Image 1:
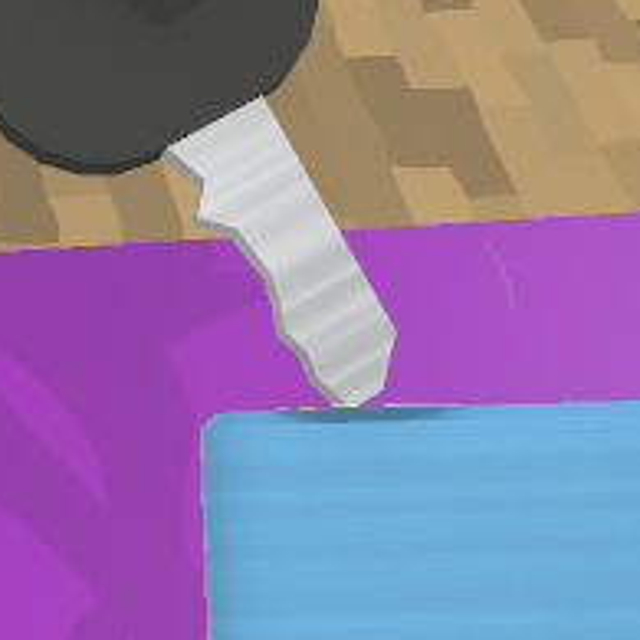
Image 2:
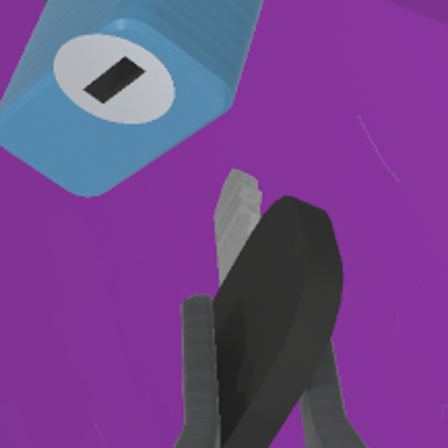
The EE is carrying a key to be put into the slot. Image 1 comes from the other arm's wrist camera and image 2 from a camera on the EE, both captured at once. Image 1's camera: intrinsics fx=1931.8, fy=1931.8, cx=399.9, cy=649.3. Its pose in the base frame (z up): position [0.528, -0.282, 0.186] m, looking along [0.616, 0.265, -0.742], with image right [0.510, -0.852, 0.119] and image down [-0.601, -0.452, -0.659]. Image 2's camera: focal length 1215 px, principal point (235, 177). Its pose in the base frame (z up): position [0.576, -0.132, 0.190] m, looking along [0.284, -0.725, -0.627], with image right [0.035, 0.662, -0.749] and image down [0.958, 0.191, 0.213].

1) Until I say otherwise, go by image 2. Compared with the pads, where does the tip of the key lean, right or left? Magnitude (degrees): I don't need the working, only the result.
0°
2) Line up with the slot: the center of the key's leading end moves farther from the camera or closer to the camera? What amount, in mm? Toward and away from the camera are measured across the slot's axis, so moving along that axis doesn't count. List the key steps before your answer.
Image 2: tip at (237, 180), slot at (114, 80)
Image 1: tip at (362, 401), slot at (366, 412)
Let g be the gap along the axis, d the offset away from image 2's camera, and s the offset to the right in image 2
s ≈ 17.4 mm
In image 2 it looks 5.6 mm out along the axis: 0.76 g + 0.65 d - 0.05 s = 5.6
In image 1 it looks -0.2 mm across the axis (right is positive): 0.9 d - 0.44 s = -0.2
Solving: g = 1.4 mm, d = 8.3 mm
Final answer: 8.3 mm closer
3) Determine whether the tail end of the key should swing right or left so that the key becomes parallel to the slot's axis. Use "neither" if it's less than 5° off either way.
left
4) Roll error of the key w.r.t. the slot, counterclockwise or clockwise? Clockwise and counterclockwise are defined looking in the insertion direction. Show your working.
Across its tip, its midline runs from (228, 176) to (247, 184)
Matched to the slot, that would run from (229, 173) to (246, 186)
So it's rolled about 15° counterclockwise
Final answer: counterclockwise
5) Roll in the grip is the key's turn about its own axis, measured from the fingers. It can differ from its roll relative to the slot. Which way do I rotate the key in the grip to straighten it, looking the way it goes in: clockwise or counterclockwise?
counterclockwise
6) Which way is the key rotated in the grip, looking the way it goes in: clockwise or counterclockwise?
clockwise
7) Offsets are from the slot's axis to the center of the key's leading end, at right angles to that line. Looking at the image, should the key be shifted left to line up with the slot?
Yes
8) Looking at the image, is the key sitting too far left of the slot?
No
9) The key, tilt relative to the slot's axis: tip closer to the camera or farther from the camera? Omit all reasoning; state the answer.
farther
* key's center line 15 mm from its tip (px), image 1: (250, 206)
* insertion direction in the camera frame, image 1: [0.03, 1.00, 0.08]
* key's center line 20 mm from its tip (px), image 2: (249, 264)
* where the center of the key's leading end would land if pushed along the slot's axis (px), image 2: (240, 170)
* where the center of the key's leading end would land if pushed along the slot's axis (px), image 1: (363, 425)
